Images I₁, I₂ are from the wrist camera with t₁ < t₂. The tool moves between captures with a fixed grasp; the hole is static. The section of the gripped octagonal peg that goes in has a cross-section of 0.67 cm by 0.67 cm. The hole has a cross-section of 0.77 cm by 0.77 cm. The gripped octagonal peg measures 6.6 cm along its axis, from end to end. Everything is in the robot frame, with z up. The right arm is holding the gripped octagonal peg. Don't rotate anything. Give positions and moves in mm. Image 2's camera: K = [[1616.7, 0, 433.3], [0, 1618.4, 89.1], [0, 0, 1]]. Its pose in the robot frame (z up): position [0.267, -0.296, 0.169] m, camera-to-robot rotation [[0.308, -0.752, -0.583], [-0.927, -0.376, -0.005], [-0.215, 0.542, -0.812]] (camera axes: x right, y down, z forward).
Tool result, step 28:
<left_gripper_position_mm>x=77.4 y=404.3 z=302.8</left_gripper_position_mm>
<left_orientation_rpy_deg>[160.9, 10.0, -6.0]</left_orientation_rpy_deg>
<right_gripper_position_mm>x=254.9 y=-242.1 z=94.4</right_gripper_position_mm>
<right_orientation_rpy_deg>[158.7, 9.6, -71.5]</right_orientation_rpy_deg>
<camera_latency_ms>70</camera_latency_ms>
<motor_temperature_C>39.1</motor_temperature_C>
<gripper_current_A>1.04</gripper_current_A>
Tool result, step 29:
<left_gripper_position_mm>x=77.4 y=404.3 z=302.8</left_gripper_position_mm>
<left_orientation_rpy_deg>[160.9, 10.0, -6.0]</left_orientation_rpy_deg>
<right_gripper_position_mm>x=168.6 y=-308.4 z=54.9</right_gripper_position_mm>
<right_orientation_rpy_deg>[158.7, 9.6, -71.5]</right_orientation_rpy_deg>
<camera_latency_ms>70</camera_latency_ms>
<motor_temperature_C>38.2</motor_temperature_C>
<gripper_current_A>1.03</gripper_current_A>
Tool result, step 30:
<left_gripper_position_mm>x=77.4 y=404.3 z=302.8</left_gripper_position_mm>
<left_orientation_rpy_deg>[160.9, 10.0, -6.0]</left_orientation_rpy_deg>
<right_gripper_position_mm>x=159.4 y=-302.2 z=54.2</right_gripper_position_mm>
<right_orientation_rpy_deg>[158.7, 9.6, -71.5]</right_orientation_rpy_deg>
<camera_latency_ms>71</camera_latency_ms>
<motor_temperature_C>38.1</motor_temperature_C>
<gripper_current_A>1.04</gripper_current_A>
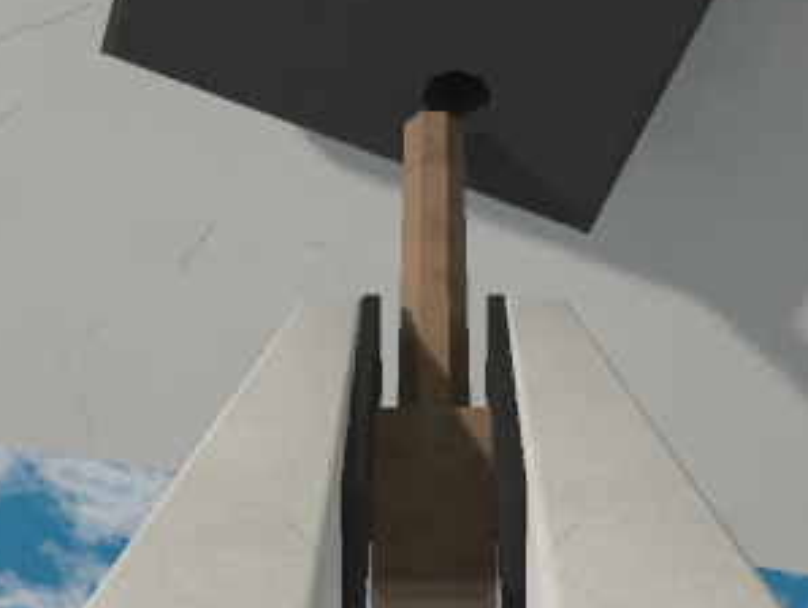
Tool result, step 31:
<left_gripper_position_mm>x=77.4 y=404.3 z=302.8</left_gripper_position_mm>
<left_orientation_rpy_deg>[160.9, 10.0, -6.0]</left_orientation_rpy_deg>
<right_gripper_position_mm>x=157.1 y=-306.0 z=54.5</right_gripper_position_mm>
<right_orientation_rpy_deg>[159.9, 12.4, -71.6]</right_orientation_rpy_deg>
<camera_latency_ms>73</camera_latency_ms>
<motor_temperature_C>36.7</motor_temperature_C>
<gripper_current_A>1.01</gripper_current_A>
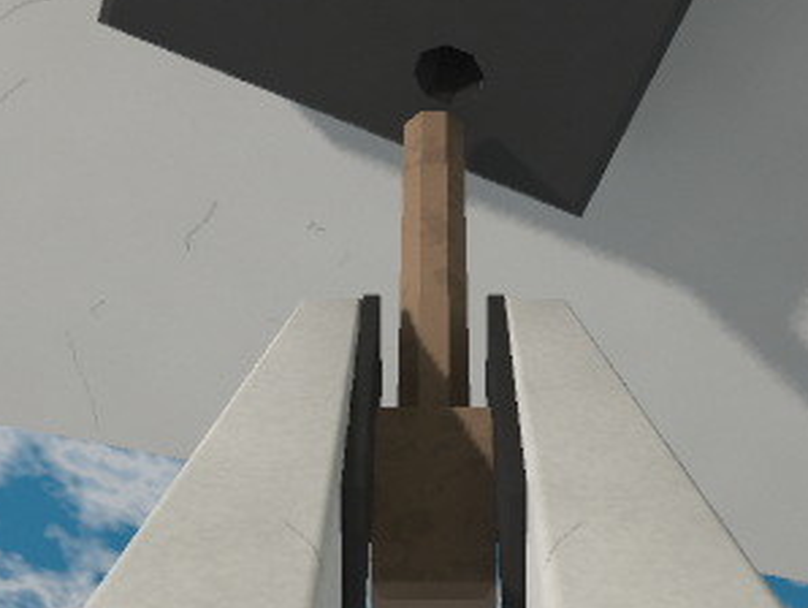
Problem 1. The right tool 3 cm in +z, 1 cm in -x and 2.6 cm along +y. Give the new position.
x=147.1 y=-280.0 z=84.5
